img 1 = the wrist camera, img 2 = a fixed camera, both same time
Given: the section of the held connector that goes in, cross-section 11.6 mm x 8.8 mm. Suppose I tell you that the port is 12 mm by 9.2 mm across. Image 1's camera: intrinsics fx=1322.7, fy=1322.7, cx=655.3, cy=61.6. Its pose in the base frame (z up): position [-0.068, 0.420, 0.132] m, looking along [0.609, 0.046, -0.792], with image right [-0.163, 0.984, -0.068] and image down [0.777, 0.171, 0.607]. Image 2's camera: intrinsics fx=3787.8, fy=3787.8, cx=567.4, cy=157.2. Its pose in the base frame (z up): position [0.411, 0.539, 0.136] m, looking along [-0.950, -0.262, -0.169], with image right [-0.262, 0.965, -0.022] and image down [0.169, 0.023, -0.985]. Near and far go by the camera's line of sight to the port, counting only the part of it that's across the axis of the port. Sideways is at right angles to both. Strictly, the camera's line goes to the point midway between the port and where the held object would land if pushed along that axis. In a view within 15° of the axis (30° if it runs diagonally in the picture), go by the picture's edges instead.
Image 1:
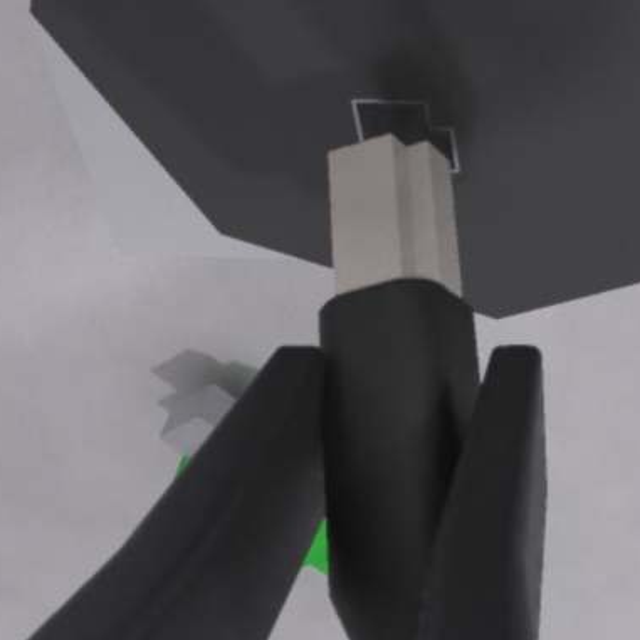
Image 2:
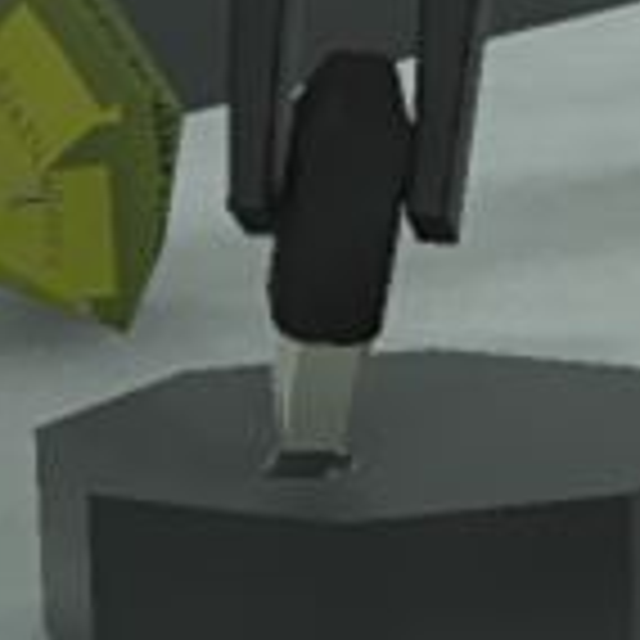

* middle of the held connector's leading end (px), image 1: (387, 164)
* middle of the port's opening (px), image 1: (398, 148)
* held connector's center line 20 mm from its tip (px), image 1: (400, 359)
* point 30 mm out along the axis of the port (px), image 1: (319, 382)
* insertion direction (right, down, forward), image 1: [0.07, -0.61, 0.79]
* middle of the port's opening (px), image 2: (303, 462)
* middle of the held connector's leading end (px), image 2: (305, 419)
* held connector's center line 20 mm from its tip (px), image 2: (329, 273)
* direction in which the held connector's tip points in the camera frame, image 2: [-0.17, 0.83, 0.54]
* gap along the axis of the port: 4.4 mm
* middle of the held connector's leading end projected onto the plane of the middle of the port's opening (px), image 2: (307, 458)
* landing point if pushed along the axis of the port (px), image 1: (397, 135)
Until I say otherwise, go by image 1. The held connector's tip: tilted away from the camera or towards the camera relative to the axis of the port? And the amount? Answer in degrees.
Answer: 16° towards
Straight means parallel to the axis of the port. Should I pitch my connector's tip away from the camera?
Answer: Yes.
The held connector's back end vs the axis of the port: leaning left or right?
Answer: right
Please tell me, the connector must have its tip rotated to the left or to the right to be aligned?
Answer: To the right.
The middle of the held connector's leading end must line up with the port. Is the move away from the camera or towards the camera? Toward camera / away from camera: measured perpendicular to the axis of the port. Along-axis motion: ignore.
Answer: away
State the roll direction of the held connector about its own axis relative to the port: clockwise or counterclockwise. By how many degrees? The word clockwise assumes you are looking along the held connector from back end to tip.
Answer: 16° counterclockwise
